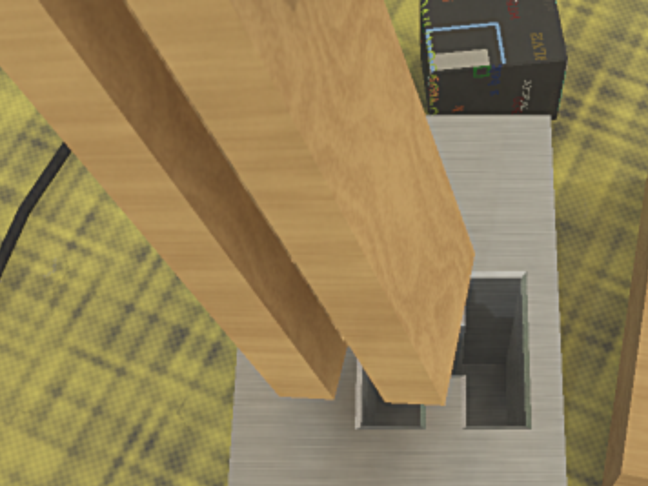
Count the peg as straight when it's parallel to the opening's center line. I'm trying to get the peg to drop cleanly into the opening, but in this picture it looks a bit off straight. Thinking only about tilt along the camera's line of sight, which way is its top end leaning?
Away from the camera

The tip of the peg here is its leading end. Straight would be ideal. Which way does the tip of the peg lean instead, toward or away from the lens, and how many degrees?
Toward the lens, 8.5°

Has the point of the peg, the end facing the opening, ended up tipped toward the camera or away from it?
Toward the camera

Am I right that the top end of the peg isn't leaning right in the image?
Yes

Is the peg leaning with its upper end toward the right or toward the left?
Its upper end is leaning toward the left.

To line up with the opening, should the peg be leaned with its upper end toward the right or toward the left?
Its upper end should be leaned toward the right.

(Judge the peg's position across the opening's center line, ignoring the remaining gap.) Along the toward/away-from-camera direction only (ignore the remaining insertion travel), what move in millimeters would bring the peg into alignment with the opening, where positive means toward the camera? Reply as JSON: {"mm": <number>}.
{"mm": -1.8}

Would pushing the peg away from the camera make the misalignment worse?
No

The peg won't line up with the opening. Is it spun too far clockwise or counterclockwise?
It's spun 9.9° too far clockwise.

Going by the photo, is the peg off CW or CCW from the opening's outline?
It's off 9.9° CW.

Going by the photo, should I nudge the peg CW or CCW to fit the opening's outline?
Nudge it 9.9° CCW.

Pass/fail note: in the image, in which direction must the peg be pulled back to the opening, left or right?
Right

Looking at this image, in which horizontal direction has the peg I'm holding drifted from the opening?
To the left.

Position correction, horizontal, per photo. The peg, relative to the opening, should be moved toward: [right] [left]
Right
